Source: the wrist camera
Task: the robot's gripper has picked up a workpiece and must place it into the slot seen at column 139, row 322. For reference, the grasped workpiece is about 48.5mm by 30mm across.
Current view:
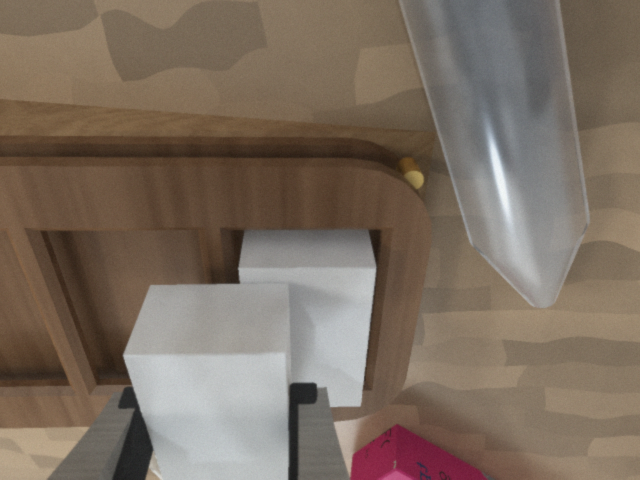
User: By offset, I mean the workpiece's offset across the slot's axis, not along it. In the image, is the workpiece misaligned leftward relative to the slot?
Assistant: No
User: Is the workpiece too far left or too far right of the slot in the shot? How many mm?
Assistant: Right, 24 mm
